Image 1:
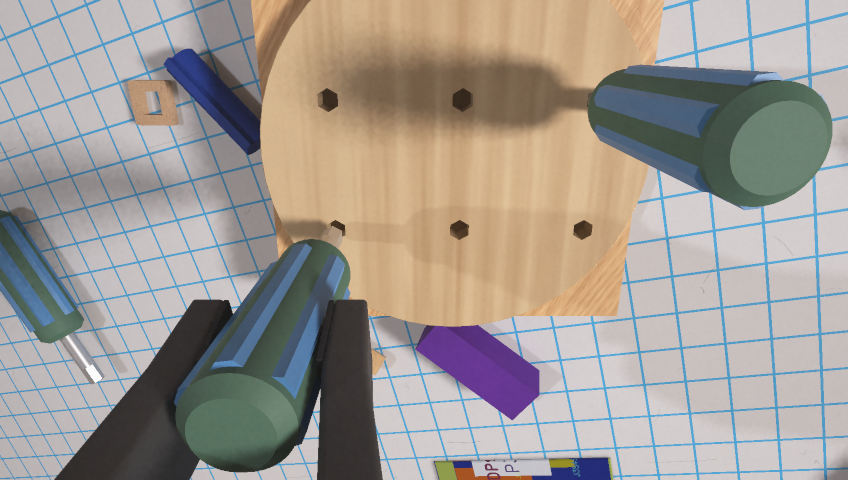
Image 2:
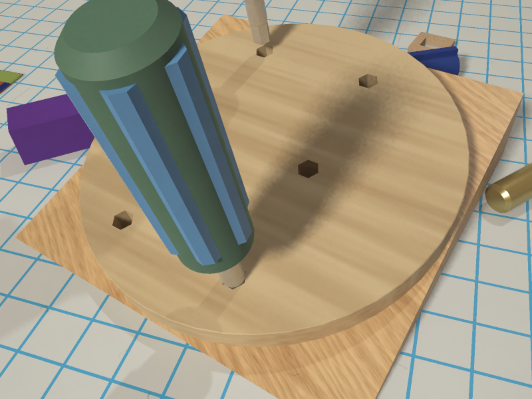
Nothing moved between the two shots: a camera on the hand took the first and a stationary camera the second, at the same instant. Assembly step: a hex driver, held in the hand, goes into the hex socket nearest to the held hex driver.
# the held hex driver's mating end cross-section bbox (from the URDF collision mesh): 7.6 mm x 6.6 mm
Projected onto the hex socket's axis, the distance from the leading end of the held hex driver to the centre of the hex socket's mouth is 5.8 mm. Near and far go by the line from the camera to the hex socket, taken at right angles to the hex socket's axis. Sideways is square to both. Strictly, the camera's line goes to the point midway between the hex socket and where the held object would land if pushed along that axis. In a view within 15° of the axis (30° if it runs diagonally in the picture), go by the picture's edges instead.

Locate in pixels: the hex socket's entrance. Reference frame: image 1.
(336, 230)
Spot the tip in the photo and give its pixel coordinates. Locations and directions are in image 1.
(333, 235)
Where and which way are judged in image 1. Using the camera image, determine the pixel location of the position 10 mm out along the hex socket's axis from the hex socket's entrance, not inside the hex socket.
(331, 239)
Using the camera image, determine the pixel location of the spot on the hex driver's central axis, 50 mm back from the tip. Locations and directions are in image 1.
(302, 296)
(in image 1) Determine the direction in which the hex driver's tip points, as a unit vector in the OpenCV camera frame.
[0.00, -0.35, 0.94]
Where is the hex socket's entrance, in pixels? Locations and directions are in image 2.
(264, 51)
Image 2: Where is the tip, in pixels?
(262, 40)
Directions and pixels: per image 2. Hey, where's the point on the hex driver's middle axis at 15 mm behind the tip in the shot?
(255, 8)
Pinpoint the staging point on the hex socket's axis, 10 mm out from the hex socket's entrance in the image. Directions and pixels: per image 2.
(260, 31)
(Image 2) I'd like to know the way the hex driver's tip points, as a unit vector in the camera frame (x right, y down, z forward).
[0.16, 0.57, 0.81]
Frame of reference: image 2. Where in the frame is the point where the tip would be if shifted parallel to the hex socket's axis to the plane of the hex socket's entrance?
(264, 51)
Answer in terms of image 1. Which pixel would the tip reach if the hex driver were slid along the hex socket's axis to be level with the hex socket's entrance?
(336, 230)
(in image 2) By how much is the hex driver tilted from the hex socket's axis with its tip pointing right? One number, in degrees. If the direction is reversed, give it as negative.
0
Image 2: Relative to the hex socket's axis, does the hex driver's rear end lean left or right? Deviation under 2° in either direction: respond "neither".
neither
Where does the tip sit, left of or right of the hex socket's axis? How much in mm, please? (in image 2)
0 mm
